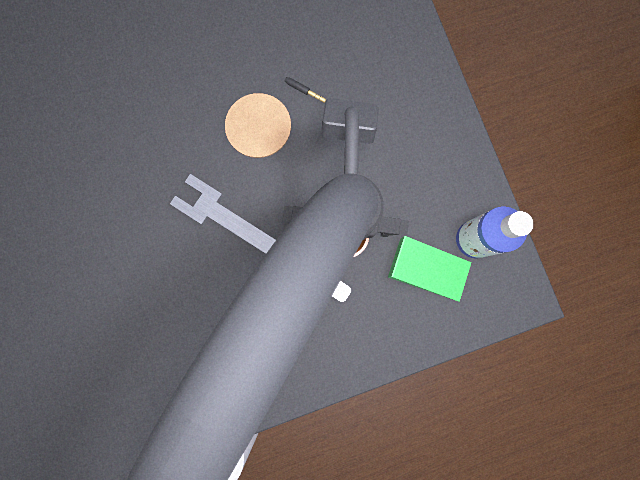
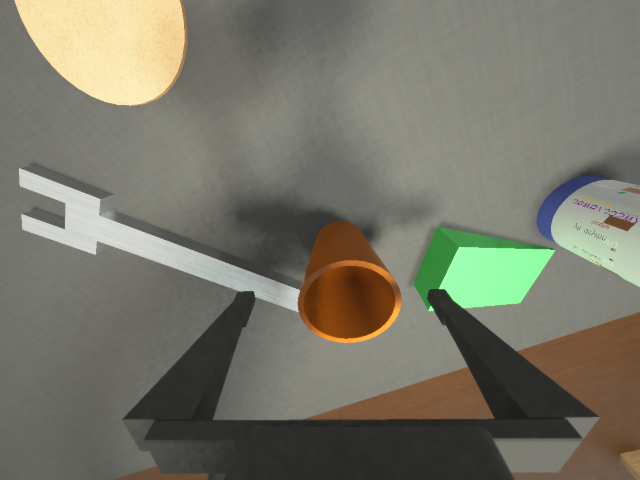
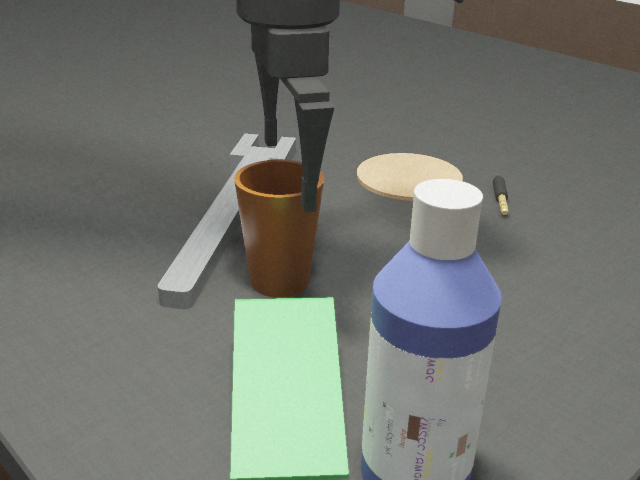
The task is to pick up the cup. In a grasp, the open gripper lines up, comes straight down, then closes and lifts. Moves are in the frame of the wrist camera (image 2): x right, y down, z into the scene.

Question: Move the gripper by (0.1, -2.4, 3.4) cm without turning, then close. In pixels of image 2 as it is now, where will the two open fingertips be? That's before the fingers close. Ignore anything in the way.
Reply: (269, 251) and (408, 249)

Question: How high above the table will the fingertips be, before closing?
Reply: 4.2 cm

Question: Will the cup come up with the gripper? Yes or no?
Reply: Yes

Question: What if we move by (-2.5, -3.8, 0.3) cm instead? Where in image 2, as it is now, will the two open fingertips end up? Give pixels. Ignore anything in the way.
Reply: (213, 229) and (381, 227)

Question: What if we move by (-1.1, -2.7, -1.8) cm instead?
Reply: (223, 250) and (419, 247)

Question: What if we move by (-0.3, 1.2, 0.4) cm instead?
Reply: (252, 314) and (420, 312)

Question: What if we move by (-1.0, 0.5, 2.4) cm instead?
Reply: (250, 295) and (397, 293)
